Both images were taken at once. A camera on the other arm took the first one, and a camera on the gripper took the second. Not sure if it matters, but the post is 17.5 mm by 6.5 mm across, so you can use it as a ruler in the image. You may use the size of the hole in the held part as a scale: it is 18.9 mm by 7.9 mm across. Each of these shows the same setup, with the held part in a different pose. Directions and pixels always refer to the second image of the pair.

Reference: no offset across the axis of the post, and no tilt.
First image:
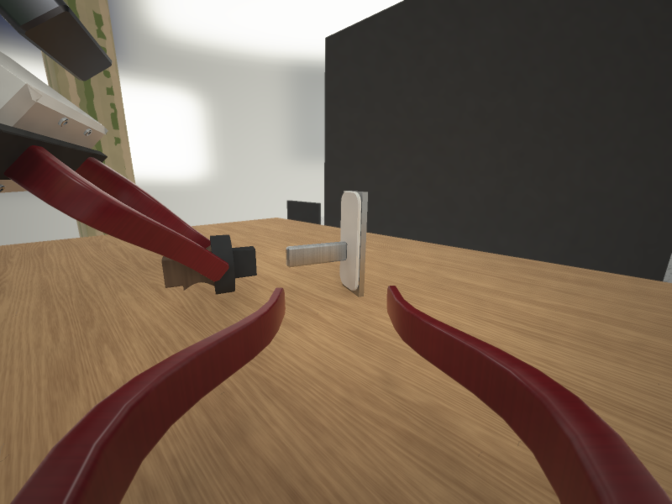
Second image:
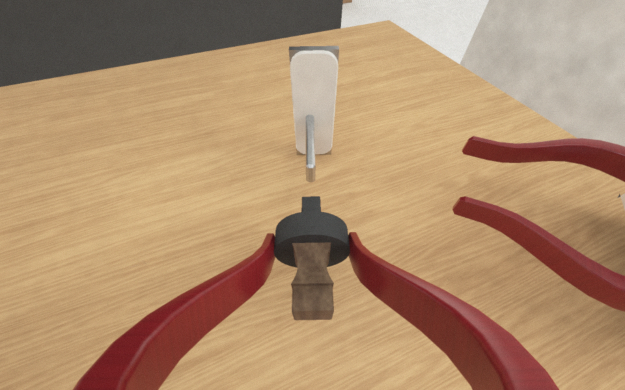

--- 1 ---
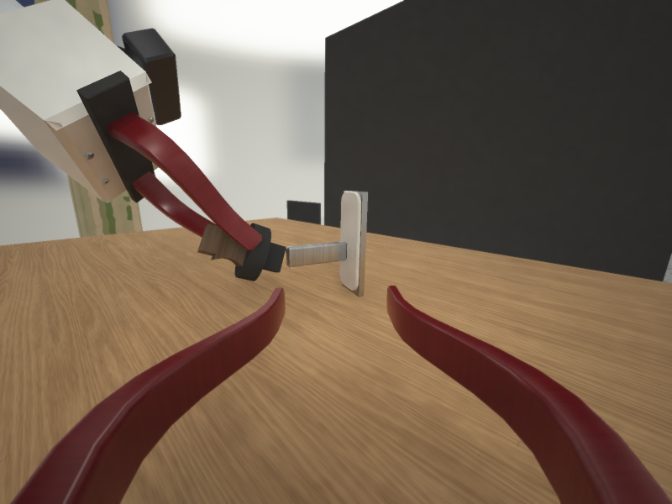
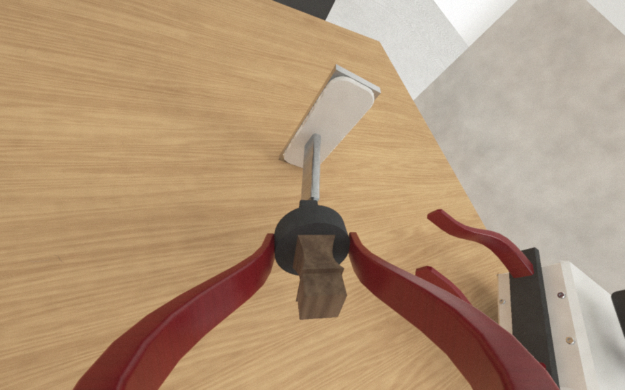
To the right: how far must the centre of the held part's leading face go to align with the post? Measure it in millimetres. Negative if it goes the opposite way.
+1.8

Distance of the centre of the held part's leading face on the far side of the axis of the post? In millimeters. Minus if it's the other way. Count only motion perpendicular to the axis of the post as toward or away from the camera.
+1.4

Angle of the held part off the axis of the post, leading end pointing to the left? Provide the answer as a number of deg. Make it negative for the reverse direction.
+9
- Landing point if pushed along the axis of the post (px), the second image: (306,206)
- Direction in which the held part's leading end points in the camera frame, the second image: [-0.13, -0.62, 0.77]

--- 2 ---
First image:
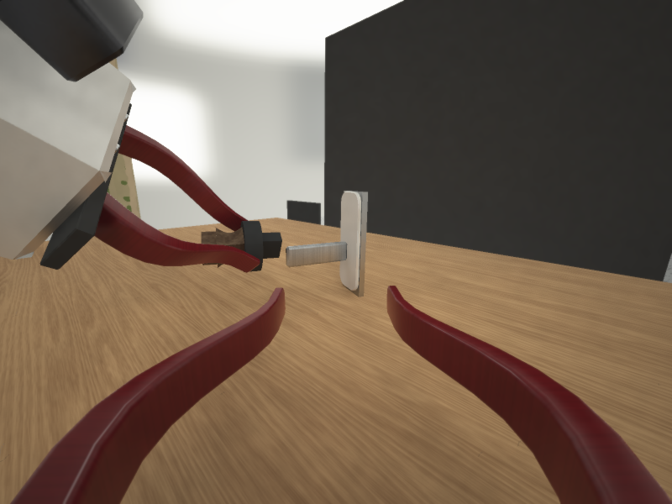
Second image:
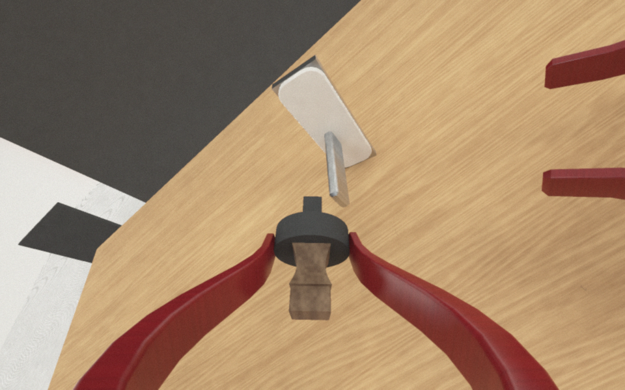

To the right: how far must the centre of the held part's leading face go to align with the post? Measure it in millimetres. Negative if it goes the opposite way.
+16.6

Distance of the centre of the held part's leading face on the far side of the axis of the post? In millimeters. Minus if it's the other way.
+0.9

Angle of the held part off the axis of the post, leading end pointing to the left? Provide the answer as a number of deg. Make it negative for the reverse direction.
-3
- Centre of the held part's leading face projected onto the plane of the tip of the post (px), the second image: (312,204)
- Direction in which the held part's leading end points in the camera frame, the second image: [0.02, -0.80, 0.59]

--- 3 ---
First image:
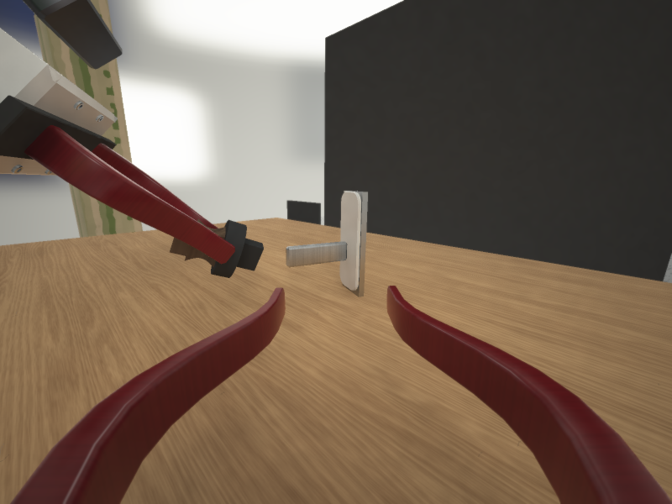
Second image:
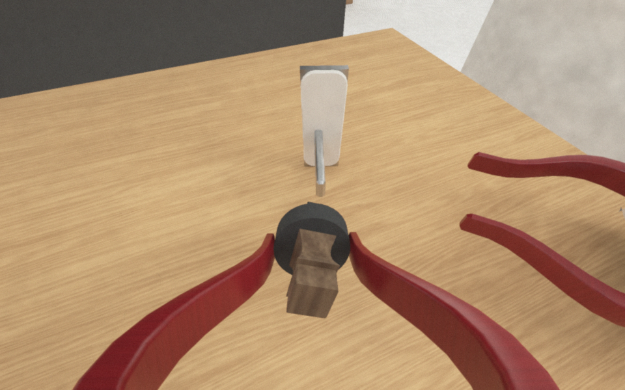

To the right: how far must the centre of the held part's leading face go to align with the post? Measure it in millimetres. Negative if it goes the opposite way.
+6.2

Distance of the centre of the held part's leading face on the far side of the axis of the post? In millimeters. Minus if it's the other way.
-1.0

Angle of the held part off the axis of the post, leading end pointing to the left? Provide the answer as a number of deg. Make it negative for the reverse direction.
0
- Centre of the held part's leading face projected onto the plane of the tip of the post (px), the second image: (311,190)
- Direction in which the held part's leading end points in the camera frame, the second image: [0.00, -0.52, 0.85]
